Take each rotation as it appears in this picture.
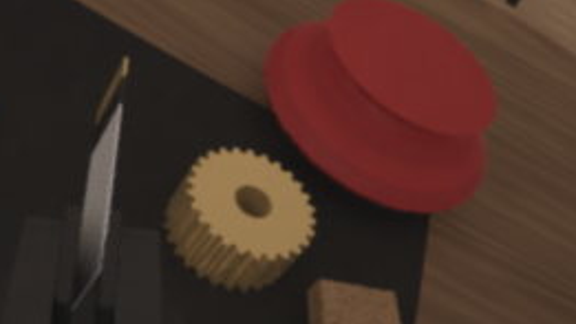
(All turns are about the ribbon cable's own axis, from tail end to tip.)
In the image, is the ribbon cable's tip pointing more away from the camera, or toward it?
Away
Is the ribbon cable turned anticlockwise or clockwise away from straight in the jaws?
Clockwise
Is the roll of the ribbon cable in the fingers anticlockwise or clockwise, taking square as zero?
Clockwise
